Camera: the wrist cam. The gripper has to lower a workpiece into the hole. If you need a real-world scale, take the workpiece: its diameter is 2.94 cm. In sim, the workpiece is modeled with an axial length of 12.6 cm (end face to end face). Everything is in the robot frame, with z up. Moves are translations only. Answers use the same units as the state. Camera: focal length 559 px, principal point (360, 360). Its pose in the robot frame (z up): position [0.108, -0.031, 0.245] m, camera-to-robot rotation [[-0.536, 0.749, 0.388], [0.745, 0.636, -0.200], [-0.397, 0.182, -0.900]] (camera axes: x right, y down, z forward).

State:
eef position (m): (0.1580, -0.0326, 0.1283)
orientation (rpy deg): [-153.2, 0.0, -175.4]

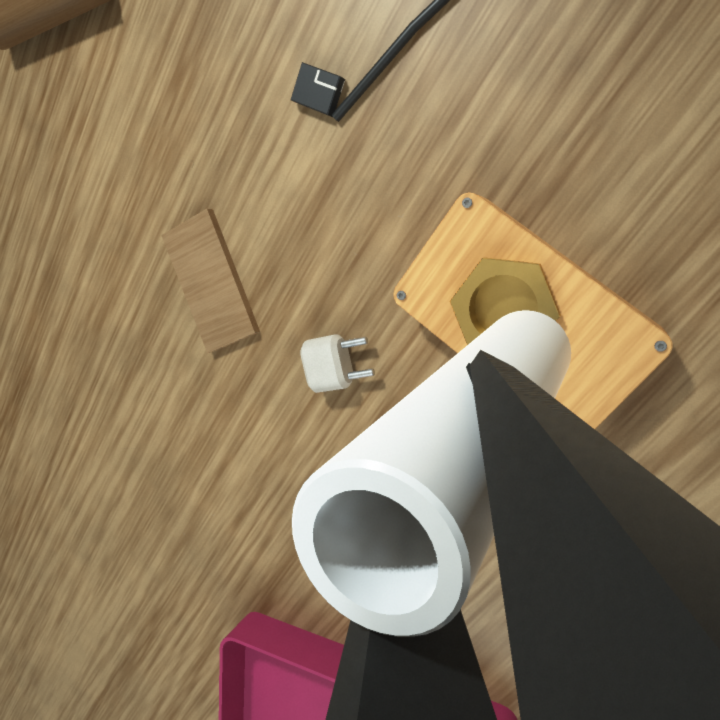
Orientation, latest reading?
[-153.2, 0.0, -175.4]
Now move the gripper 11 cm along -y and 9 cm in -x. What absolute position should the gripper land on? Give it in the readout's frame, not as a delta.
(0.0680, -0.1426, 0.1283)
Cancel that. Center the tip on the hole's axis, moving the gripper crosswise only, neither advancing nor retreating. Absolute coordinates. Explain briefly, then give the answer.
Now at (0.1580, -0.0326, 0.1283)
Move by (0.0065, -0.0206, 0.0000)
x: 0.1580 + 0.0065 = 0.1645
y: -0.0326 - 0.0206 = -0.0532
z: 0.1283 + 0.0000 = 0.1283
=> (0.1645, -0.0532, 0.1283)
